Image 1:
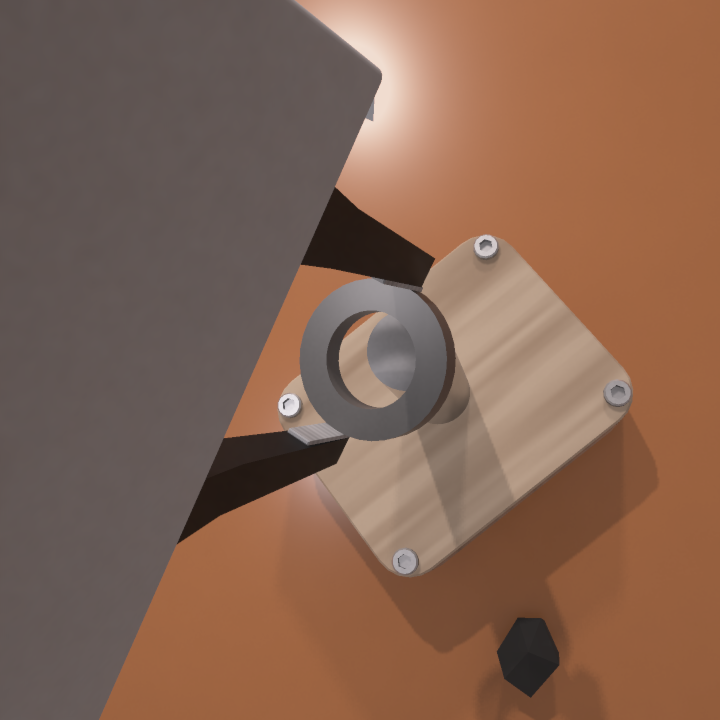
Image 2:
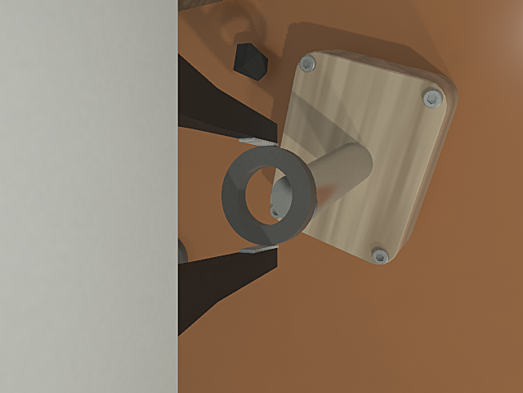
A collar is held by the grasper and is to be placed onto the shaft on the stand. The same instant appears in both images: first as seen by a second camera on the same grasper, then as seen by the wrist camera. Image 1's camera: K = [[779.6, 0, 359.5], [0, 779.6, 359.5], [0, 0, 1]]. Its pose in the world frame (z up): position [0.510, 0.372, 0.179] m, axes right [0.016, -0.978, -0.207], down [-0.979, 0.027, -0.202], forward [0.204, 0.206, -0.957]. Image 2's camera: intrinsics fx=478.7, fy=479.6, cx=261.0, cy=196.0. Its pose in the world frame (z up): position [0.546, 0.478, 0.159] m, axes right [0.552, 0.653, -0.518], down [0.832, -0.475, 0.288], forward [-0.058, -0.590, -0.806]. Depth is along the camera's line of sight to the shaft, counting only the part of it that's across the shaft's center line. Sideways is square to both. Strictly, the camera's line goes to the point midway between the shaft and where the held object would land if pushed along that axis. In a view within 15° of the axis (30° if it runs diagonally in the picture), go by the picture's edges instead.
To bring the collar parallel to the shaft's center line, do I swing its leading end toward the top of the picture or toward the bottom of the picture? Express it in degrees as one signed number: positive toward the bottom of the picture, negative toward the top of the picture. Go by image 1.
10.7
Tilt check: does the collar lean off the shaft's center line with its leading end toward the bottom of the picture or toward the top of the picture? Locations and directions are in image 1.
Up
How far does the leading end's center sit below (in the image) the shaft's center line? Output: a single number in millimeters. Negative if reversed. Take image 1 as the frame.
4.6
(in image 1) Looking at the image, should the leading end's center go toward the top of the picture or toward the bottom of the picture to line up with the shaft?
Up
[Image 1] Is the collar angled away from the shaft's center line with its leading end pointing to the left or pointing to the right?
Right
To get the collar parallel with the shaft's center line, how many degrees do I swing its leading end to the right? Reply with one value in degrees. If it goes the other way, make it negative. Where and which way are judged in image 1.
-14.3
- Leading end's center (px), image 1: (381, 359)
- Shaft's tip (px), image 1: (408, 349)
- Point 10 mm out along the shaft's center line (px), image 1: (400, 337)
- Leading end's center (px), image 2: (271, 195)
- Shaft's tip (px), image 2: (293, 200)
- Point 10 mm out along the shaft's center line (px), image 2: (278, 210)
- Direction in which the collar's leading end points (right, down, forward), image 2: [0.44, 0.00, 0.90]
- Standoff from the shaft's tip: 12.9 mm
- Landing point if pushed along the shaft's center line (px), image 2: (291, 183)
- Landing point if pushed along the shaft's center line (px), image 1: (393, 373)
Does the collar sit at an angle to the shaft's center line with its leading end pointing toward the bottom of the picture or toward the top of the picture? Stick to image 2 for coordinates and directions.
Down
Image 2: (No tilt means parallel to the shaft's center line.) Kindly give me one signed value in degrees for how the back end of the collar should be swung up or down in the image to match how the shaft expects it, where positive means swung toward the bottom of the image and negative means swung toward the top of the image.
+11.7°
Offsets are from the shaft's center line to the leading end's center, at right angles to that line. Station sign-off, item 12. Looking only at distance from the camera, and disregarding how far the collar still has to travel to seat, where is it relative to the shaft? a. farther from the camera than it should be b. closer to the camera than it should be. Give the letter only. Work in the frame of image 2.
b
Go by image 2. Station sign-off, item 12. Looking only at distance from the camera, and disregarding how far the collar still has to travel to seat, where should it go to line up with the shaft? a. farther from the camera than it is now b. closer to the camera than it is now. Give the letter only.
a
